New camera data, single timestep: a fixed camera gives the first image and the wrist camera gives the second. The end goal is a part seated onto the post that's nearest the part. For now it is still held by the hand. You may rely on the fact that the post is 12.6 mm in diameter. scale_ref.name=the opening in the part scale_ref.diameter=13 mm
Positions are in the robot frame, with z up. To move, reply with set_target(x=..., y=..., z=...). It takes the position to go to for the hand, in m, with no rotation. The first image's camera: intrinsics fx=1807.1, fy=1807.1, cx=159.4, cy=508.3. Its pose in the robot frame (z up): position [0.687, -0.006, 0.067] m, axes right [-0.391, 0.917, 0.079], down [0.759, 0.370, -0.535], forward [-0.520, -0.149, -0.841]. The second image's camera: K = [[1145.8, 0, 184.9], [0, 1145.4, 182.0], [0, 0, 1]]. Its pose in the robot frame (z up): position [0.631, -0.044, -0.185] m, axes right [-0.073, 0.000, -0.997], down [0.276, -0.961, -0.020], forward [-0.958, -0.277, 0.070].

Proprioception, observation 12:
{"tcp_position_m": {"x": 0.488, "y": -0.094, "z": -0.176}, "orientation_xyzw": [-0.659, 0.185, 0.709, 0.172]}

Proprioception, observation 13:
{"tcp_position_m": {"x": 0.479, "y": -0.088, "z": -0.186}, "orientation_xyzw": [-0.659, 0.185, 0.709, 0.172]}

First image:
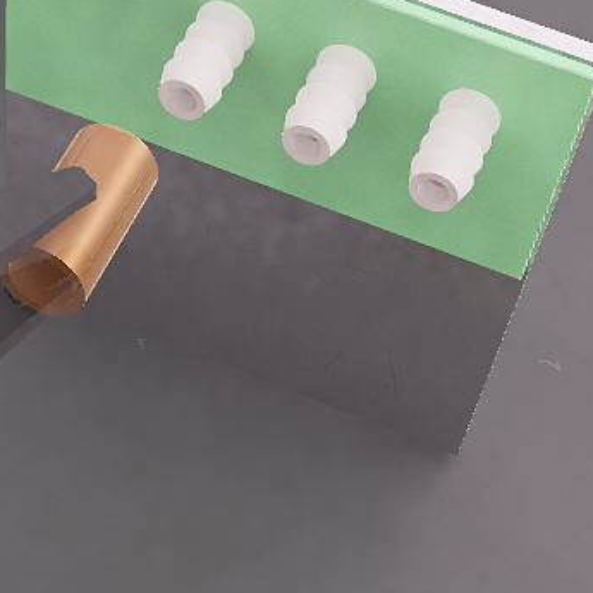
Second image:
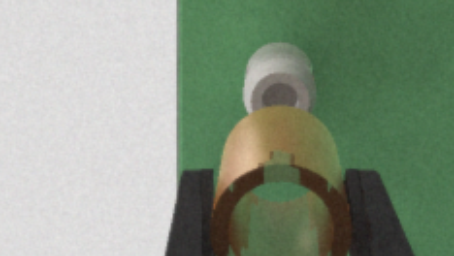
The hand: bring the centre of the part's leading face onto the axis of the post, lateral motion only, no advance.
set_target(x=0.479, y=-0.083, z=-0.186)

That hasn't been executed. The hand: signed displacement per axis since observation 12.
{"x": -0.009, "y": 0.006, "z": -0.010}

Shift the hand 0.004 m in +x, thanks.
set_target(x=0.483, y=-0.088, z=-0.186)
